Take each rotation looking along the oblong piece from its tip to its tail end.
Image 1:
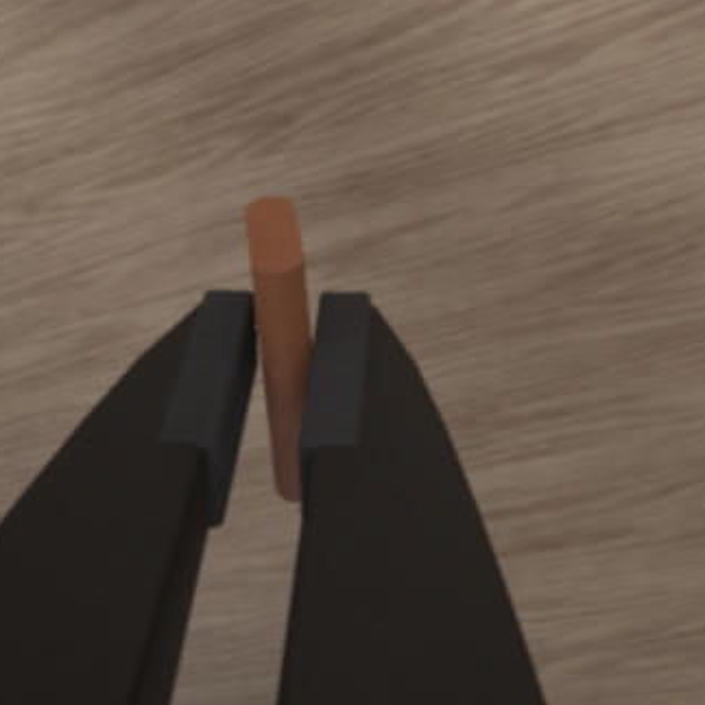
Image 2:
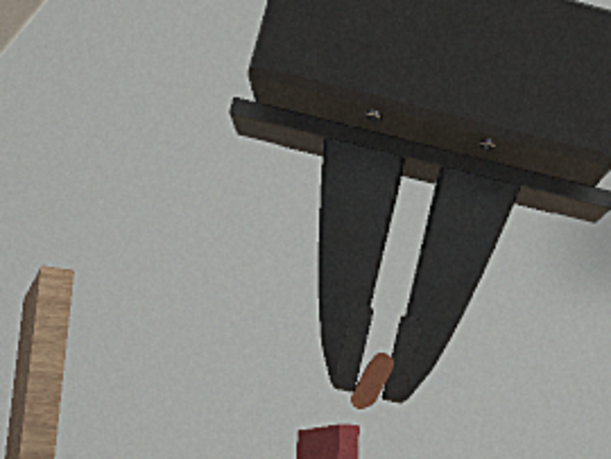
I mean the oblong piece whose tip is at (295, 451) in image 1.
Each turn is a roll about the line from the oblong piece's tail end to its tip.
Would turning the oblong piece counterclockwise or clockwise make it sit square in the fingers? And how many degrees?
13 degrees counterclockwise

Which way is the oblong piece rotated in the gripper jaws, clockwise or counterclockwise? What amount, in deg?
13 degrees clockwise
